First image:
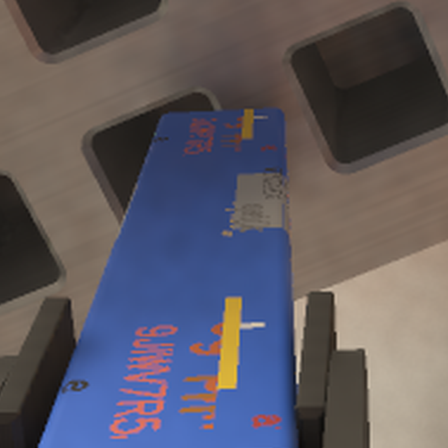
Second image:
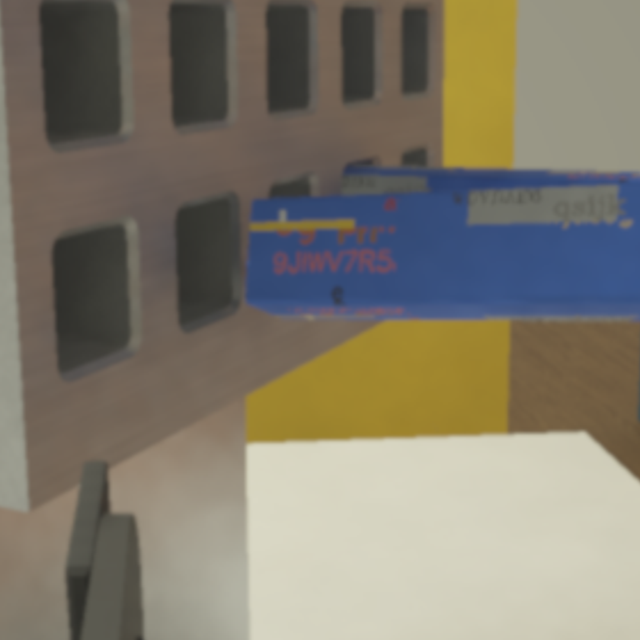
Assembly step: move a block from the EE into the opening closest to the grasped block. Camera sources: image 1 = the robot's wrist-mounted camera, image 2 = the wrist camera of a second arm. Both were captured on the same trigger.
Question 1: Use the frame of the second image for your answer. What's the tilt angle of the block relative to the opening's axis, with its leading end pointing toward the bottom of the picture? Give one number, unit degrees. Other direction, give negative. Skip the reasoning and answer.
5

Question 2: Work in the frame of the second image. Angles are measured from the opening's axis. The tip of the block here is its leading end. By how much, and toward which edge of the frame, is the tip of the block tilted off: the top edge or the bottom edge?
5° toward the bottom edge

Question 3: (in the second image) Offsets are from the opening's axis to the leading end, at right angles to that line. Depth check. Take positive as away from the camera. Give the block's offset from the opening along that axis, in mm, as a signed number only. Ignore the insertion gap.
+7

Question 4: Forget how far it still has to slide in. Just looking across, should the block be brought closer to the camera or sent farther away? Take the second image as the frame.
closer

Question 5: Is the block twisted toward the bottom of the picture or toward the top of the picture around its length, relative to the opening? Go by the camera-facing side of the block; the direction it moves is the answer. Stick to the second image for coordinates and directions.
Up

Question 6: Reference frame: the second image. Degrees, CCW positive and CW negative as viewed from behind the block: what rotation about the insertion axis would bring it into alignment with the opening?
21°

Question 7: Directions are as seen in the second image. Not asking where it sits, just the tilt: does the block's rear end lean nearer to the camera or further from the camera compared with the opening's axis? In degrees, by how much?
Further, 4°

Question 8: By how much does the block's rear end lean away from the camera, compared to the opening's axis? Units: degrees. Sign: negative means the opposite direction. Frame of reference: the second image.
4
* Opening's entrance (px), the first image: (171, 171)
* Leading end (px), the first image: (225, 170)
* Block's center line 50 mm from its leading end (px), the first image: (205, 321)
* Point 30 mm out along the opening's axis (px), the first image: (138, 271)
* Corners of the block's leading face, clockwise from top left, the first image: (159, 113), (284, 107), (290, 226), (167, 233)
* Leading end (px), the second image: (269, 260)
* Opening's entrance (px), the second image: (210, 260)
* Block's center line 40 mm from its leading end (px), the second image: (556, 255)
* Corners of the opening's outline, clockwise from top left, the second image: (178, 210), (236, 196), (239, 306), (182, 329)
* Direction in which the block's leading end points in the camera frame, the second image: [-0.89, 0.00, 0.46]
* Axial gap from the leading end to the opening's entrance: 0.005 m
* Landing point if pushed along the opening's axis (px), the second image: (235, 258)
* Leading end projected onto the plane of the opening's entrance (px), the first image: (228, 155)

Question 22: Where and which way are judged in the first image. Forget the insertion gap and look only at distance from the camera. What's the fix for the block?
Move it away from the camera.

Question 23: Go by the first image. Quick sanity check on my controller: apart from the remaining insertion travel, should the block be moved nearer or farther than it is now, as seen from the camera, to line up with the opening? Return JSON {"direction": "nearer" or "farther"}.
{"direction": "farther"}
